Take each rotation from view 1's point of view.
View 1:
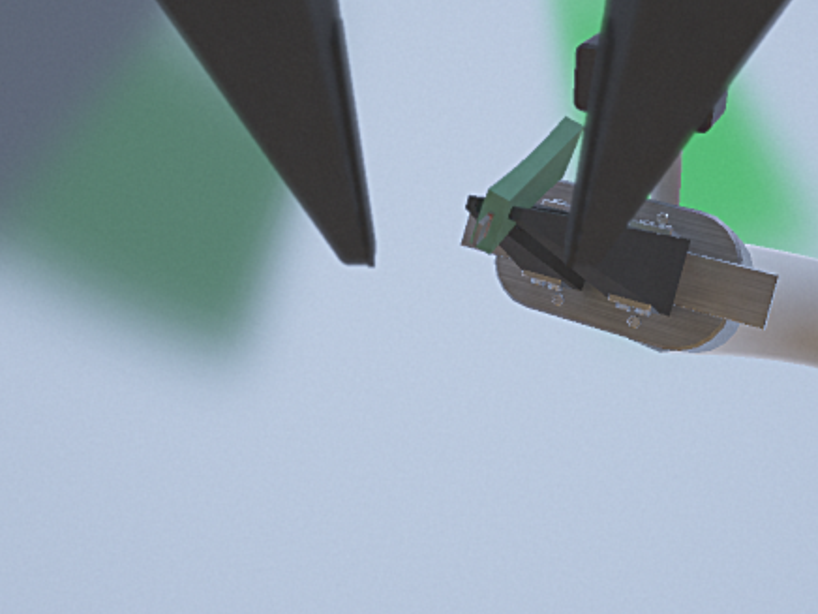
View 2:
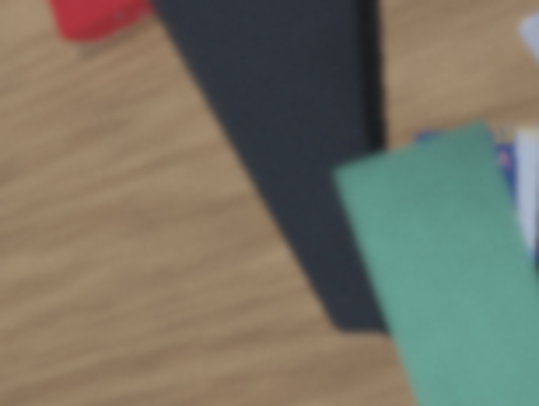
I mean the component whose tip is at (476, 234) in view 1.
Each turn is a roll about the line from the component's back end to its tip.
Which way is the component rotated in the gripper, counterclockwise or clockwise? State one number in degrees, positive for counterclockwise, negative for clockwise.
-19
